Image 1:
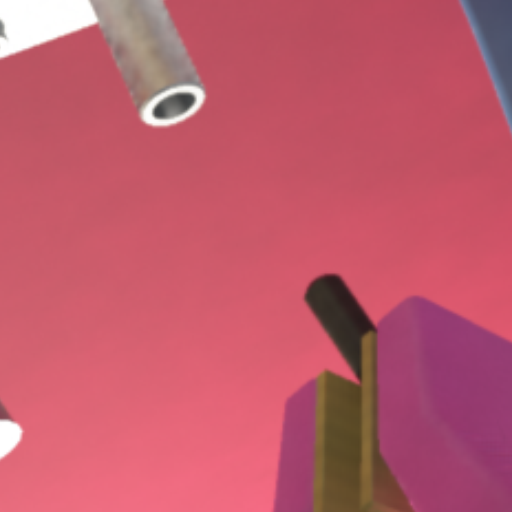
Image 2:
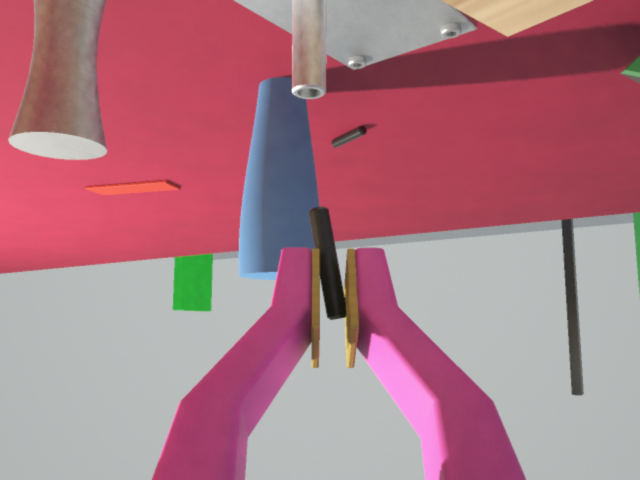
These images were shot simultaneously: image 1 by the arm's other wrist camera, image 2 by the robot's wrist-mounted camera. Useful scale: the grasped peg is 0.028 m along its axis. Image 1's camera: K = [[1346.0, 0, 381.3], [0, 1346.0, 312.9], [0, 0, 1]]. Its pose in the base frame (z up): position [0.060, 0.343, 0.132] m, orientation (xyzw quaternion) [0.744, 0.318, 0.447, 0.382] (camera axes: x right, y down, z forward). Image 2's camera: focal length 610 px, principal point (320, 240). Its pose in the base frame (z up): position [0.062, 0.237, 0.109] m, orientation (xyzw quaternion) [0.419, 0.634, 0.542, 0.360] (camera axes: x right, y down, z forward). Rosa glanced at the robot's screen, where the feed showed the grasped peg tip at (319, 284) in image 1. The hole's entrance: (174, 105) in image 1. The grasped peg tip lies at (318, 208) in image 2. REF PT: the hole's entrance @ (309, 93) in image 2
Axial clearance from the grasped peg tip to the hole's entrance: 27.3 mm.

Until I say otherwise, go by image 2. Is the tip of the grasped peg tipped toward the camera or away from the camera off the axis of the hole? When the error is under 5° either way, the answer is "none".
none
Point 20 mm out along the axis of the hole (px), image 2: (308, 172)
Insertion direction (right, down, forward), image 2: [0.00, -0.99, 0.15]
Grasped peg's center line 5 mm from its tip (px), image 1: (341, 316)
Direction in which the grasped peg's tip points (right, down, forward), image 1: [-0.52, -0.75, 0.41]
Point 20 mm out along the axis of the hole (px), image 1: (238, 244)
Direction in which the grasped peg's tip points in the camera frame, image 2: [-0.17, -0.97, 0.15]
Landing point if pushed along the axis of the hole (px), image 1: (229, 96)

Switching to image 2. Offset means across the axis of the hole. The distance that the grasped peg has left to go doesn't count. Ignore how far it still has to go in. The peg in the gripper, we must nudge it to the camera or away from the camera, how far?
To the camera, 7.1 mm.
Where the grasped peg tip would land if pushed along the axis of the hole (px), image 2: (318, 103)
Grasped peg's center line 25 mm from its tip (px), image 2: (335, 307)

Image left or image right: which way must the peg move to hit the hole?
Image left

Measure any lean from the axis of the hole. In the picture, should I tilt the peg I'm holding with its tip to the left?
No

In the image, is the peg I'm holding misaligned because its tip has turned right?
No

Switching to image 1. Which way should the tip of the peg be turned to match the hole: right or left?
Right

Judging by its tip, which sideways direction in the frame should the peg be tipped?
Right

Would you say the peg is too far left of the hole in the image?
No

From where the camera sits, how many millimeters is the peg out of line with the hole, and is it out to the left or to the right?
6.5 mm, to the right
